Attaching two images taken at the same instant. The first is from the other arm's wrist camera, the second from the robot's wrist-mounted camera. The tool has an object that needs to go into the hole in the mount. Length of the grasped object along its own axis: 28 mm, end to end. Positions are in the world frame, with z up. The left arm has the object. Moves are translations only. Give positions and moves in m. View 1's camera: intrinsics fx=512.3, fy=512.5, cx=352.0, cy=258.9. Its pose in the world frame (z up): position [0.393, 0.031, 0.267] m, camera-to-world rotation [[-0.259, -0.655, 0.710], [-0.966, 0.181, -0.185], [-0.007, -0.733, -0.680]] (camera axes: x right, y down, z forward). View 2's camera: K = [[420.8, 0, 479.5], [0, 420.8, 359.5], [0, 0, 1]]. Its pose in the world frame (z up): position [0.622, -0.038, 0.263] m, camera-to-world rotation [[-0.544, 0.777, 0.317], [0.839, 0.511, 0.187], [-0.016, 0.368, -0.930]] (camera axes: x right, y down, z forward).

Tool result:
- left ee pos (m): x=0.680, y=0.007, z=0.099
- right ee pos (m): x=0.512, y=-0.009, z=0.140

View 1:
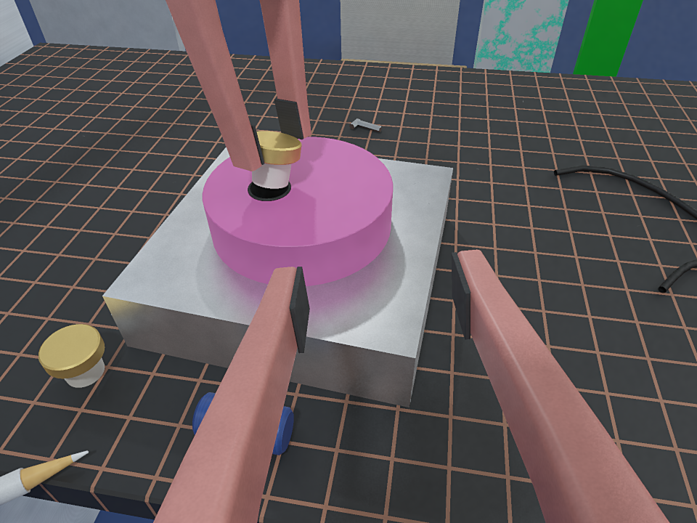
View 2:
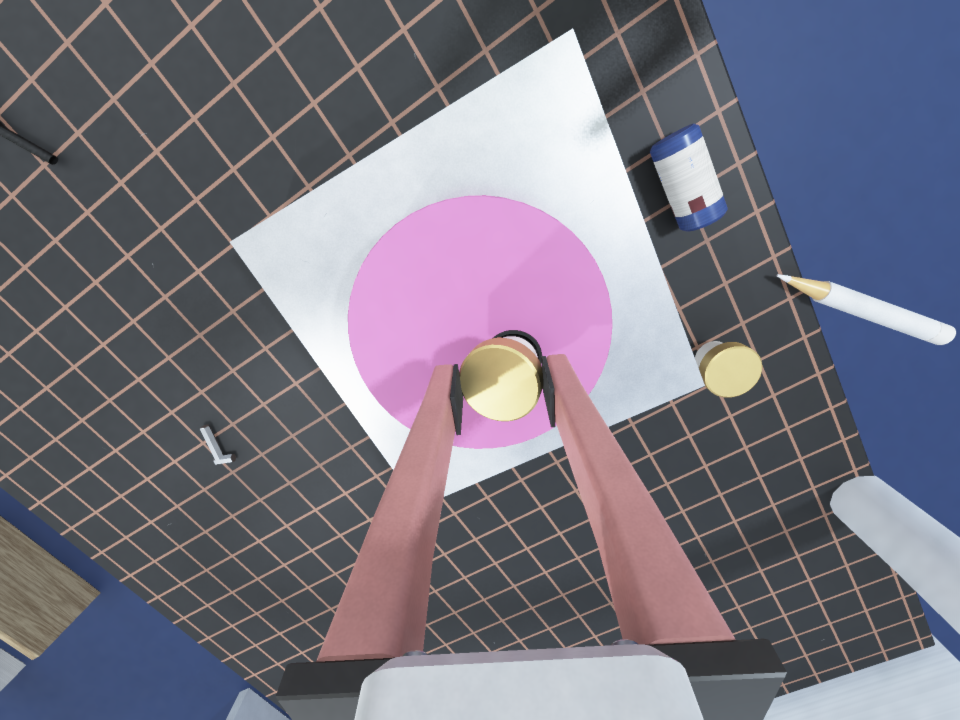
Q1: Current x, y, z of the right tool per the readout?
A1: x=0.512, y=-0.009, z=0.140

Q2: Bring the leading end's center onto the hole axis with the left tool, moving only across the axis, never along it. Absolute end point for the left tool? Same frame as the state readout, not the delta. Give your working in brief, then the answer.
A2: Now at x=0.680, y=0.007, z=0.099
Move by x=0.001, y=0.001, z=0.000
x: 0.680 + 0.001 = 0.681
y: 0.007 + 0.001 = 0.008
z: 0.099 + 0.000 = 0.099
Final answer: x=0.681, y=0.008, z=0.099
